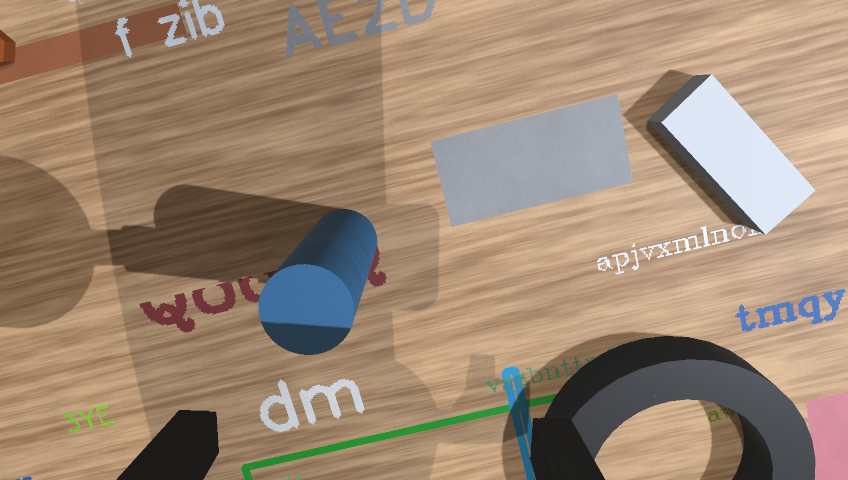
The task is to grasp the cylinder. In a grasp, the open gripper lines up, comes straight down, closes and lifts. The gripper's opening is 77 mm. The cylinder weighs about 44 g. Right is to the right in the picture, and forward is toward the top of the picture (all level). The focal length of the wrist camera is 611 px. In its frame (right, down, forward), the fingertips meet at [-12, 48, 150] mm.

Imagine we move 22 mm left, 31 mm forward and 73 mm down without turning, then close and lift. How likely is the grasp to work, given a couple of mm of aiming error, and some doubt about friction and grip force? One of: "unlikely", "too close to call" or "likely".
too close to call

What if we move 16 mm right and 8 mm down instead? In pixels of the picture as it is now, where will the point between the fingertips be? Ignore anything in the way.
[438, 418]

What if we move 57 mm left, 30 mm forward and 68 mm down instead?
[221, 248]
